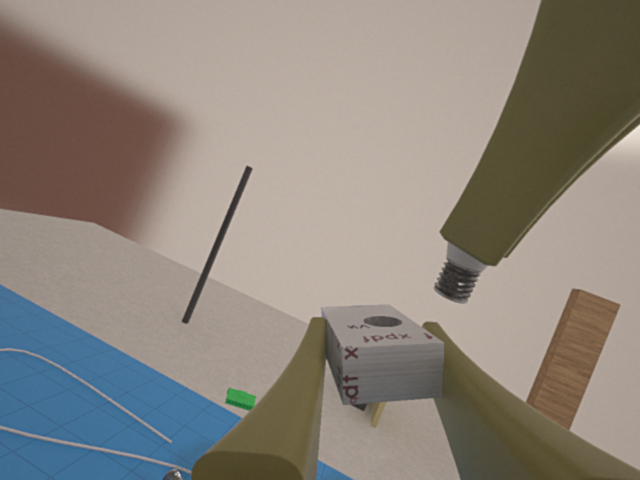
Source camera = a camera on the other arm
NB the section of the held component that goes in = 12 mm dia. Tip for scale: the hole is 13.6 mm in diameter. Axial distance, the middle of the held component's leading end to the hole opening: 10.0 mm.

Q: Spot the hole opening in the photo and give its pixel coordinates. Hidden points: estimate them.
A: (382, 321)

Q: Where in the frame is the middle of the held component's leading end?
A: (449, 295)

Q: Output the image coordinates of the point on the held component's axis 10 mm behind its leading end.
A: (461, 268)

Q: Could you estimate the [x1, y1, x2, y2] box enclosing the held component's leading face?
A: [432, 286, 467, 304]

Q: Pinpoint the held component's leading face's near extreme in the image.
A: (450, 300)

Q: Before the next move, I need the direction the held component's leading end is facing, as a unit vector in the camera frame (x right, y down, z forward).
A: [-0.30, 0.92, 0.26]

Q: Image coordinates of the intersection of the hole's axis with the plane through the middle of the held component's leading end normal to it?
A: (382, 292)

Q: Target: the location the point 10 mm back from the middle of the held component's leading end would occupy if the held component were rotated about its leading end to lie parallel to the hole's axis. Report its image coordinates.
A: (449, 265)

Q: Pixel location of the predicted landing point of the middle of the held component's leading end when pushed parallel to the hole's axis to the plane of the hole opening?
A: (449, 324)

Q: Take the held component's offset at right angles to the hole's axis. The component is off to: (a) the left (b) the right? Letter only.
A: b

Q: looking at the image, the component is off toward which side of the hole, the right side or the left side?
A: the right side

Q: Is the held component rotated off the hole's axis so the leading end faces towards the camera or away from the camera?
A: away

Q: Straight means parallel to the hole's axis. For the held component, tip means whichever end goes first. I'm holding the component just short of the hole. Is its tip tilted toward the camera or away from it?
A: Away from the camera.

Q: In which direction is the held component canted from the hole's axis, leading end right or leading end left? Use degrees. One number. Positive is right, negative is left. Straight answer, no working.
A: -21

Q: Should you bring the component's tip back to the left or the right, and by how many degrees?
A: The right, 21°
